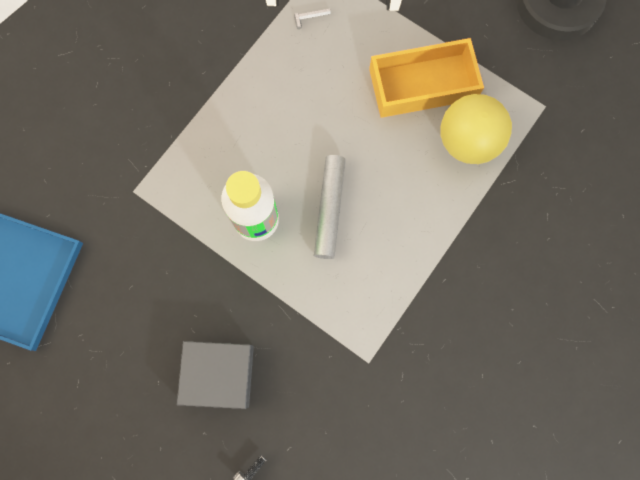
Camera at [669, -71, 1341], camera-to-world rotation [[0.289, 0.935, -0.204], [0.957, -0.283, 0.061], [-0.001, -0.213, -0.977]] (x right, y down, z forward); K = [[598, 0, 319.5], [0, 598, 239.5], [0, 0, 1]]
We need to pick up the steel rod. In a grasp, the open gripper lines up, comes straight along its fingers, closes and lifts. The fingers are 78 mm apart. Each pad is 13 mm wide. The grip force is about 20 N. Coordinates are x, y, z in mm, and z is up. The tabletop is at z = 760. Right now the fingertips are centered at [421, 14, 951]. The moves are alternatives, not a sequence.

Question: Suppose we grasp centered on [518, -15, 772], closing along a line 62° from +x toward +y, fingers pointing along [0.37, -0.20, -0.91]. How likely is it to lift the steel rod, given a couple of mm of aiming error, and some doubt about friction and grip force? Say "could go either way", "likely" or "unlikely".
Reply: likely

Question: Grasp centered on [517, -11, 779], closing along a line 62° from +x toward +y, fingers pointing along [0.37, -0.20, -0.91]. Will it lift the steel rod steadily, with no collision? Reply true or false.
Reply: false

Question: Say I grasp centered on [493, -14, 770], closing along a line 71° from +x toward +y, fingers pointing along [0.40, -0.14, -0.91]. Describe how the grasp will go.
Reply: It's held firmly, and lifts cleanly.
